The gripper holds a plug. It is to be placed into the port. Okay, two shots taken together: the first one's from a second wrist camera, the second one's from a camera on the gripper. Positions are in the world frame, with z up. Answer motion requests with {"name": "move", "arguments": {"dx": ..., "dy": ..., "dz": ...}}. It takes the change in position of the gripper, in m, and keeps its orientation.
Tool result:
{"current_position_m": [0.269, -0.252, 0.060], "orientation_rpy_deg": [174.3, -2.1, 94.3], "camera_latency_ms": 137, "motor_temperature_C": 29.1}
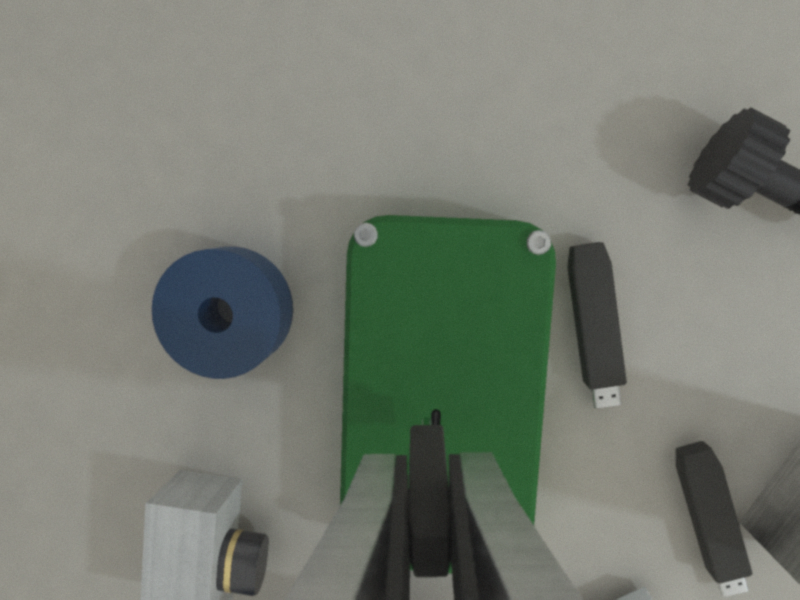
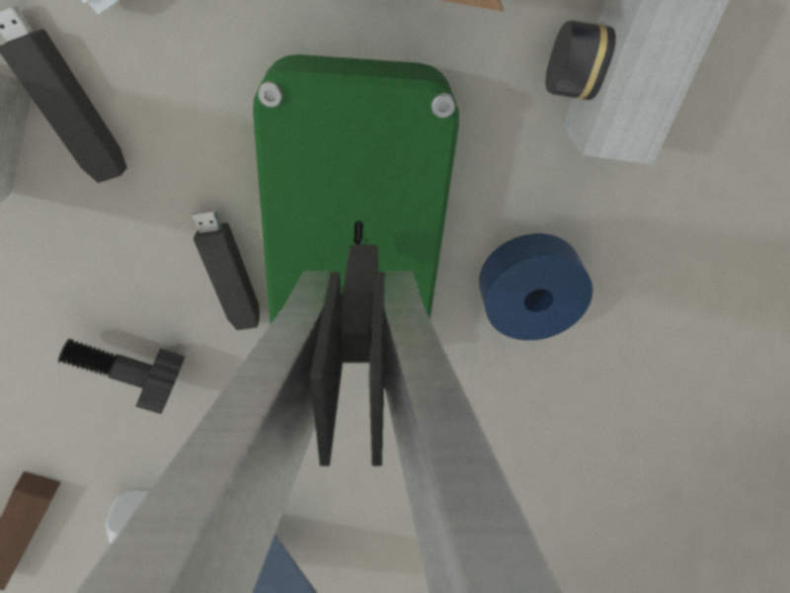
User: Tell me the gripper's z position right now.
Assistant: 0.060 m
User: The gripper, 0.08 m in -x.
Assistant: {"name": "move", "arguments": {"dx": -0.080, "dy": 0.000, "dz": 0.000}}
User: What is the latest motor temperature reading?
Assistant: 29.1 C
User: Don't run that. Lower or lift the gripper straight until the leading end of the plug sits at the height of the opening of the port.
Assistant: {"name": "move", "arguments": {"dx": 0.000, "dy": 0.000, "dz": -0.008}}
